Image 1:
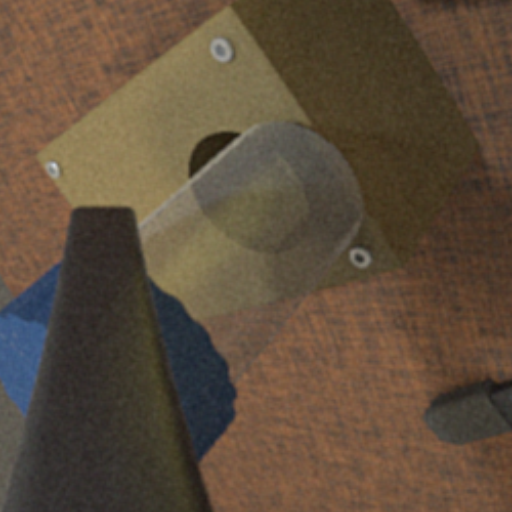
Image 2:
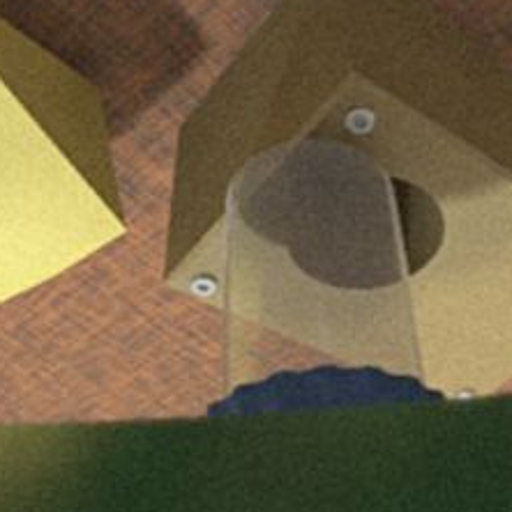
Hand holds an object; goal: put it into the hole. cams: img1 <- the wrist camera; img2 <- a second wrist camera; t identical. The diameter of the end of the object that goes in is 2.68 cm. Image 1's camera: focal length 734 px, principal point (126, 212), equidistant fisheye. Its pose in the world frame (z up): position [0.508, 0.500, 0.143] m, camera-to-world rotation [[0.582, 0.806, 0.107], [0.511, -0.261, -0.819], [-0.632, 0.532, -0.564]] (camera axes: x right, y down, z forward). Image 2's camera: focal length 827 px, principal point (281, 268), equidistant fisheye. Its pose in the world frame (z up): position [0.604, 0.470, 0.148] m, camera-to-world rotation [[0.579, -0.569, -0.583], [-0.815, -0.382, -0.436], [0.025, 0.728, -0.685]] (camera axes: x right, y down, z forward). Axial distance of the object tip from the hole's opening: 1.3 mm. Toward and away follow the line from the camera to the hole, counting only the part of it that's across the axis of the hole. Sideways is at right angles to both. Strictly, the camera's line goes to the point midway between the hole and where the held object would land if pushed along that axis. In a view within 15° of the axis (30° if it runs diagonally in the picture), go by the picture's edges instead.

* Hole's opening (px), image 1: (246, 194)
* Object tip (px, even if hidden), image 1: (297, 186)
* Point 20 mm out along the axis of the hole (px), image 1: (185, 254)
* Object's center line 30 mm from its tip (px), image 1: (200, 287)
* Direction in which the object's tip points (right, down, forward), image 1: [0.63, -0.53, 0.56]
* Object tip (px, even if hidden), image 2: (309, 200)
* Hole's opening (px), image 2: (366, 236)
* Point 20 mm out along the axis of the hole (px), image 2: (378, 327)
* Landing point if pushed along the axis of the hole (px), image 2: (309, 195)
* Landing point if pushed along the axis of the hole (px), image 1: (300, 182)
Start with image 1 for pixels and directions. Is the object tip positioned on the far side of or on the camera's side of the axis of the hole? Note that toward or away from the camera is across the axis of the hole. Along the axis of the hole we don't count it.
Camera's side
